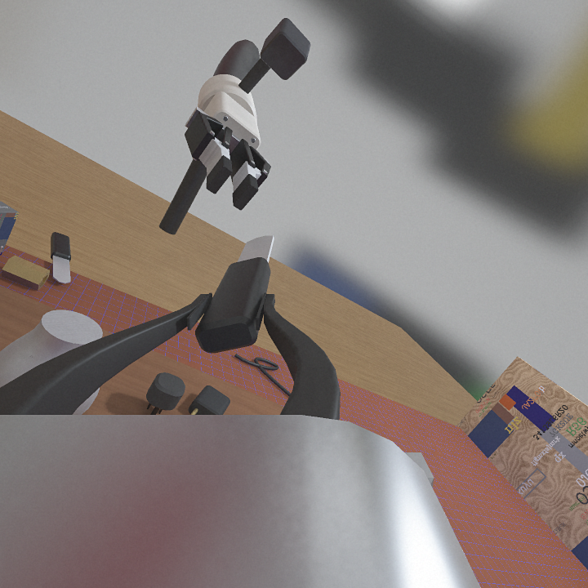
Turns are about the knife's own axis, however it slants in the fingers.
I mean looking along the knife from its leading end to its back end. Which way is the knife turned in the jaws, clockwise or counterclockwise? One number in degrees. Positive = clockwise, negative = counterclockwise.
14
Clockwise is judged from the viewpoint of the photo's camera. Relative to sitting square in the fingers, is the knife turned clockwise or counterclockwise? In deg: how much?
counterclockwise, 14°
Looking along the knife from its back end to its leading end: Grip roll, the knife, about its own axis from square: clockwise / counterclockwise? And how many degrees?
counterclockwise, 14°
